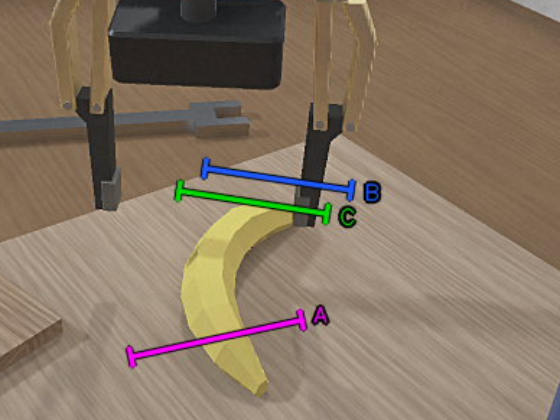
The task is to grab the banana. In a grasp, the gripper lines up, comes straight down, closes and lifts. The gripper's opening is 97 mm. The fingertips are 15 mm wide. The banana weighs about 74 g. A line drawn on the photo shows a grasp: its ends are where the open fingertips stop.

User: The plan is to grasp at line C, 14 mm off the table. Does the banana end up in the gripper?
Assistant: No.
